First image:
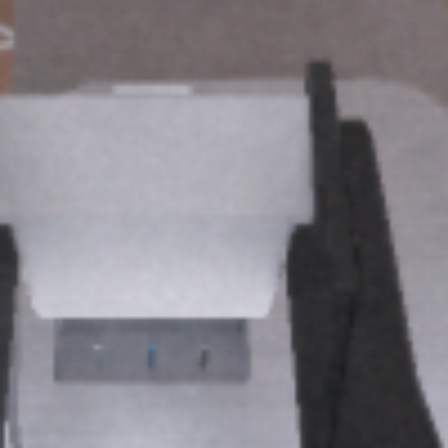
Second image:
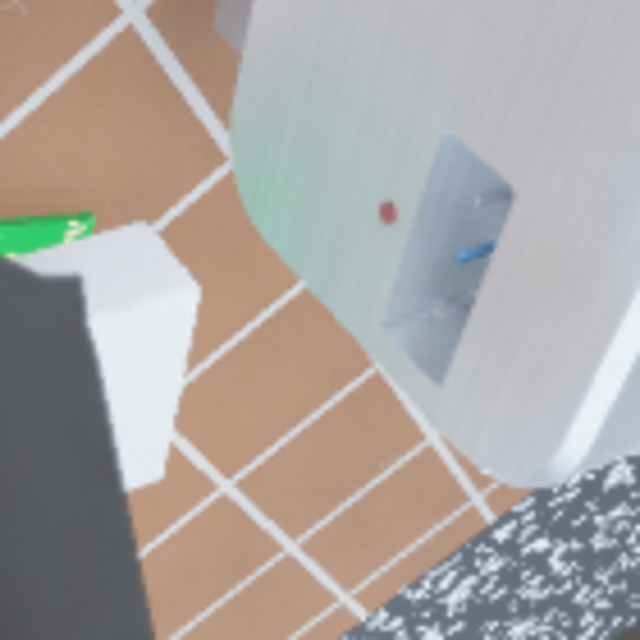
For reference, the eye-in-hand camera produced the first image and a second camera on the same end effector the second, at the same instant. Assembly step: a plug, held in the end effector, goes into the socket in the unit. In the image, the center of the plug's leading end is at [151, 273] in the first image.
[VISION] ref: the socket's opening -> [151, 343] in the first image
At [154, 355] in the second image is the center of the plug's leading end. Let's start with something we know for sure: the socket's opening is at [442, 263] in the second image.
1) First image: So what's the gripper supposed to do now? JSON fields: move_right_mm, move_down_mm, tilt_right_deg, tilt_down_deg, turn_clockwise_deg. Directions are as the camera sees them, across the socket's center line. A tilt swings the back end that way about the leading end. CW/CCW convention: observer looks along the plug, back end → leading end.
{"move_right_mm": 0.0, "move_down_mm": 0.0, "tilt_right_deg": 0, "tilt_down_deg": 0, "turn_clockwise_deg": 0}

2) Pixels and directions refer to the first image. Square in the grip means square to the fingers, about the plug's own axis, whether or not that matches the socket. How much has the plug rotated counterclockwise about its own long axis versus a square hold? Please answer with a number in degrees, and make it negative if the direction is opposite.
0
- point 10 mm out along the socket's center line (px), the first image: [151, 321]
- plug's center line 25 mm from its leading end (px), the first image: [151, 178]
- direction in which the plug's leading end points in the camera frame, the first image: [0.00, 0.32, 0.95]
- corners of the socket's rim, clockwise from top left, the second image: [444, 126], [517, 191], [440, 390], [379, 325]
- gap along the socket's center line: 27.4 mm
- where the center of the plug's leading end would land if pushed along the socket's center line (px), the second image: [442, 263]
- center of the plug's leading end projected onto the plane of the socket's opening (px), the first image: [151, 343]
